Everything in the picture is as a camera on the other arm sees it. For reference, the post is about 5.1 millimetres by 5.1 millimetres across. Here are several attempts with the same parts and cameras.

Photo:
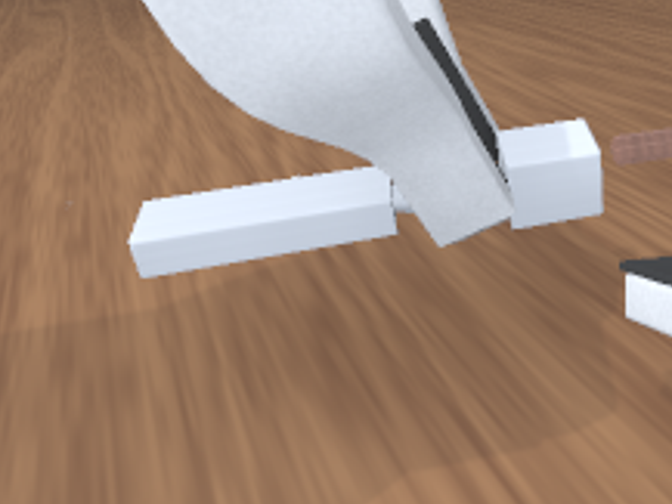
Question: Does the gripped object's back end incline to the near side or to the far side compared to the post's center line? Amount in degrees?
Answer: near side, 1°

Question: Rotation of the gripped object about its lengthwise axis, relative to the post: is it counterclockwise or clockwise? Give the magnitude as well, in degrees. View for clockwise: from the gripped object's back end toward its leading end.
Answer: clockwise, 12°

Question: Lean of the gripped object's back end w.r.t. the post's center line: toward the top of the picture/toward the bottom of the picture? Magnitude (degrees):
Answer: down, 1°

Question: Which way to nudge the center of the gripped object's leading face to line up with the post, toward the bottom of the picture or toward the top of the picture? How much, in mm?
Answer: up, 2.0 mm
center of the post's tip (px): (612, 151)

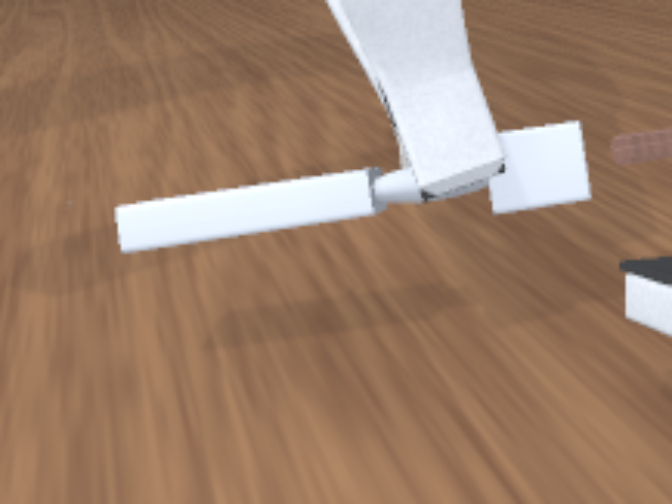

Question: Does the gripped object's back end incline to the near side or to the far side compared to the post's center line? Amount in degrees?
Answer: far side, 6°

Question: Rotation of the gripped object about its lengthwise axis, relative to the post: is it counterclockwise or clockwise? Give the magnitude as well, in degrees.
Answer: counterclockwise, 16°

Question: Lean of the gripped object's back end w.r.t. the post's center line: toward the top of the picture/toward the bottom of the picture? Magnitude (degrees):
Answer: 0°

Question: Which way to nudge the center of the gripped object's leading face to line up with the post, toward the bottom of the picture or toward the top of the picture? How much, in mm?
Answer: up, 0.6 mm
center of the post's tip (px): (612, 151)

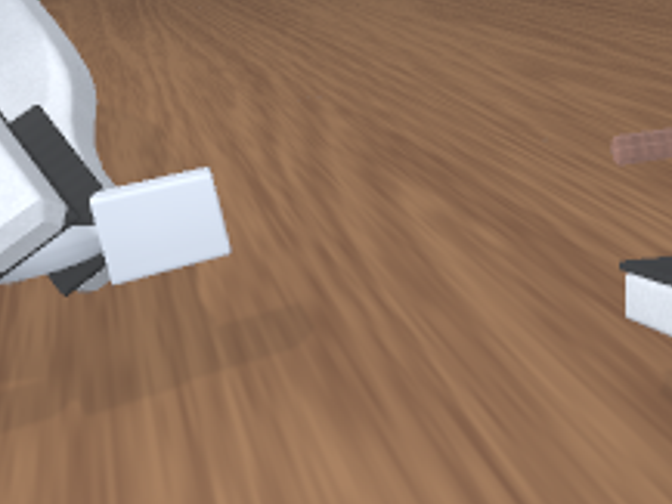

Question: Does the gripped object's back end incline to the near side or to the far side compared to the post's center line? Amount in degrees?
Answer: near side, 14°

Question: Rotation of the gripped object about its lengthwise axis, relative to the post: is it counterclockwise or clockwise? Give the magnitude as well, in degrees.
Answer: counterclockwise, 11°

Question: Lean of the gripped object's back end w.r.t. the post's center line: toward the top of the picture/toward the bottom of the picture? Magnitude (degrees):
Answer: down, 6°

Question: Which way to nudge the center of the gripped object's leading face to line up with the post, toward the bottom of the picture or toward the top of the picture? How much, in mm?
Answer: 0.0 mm
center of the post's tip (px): (612, 151)
